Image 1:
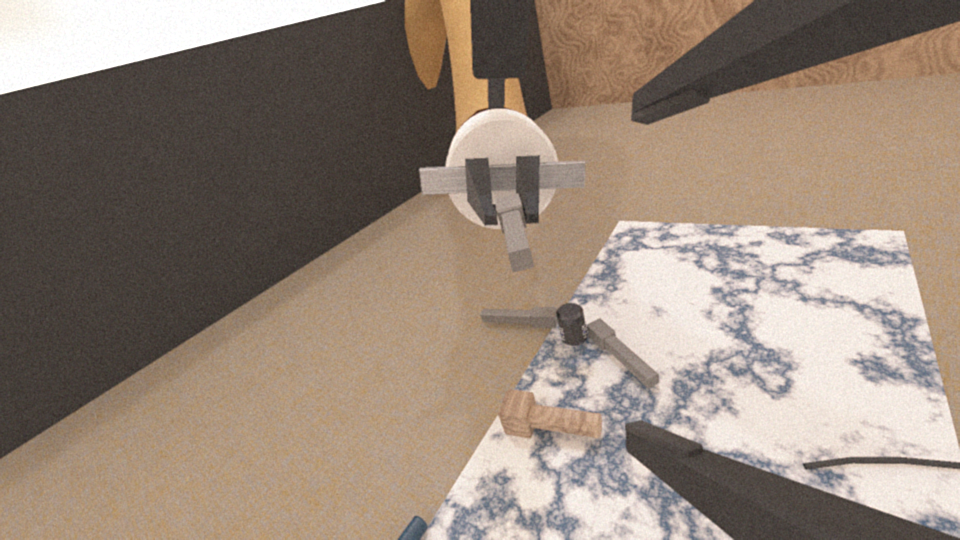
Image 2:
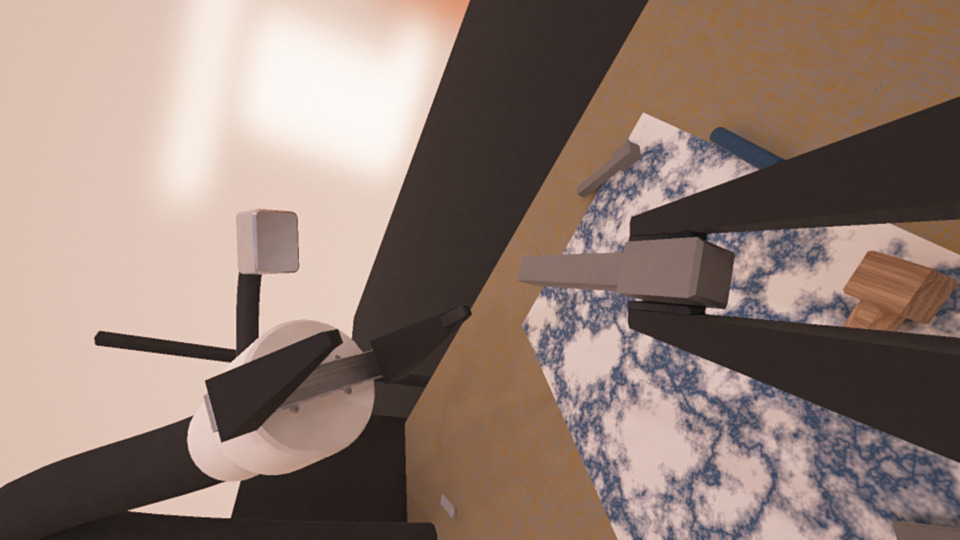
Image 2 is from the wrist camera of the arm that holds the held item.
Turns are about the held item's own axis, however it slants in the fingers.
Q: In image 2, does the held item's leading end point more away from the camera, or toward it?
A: Away
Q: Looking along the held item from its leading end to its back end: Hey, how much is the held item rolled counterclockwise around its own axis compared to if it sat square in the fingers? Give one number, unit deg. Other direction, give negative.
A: 12.2
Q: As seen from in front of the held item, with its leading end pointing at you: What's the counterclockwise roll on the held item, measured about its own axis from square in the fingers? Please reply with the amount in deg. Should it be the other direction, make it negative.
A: 12.2
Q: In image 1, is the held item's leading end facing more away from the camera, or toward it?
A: Toward
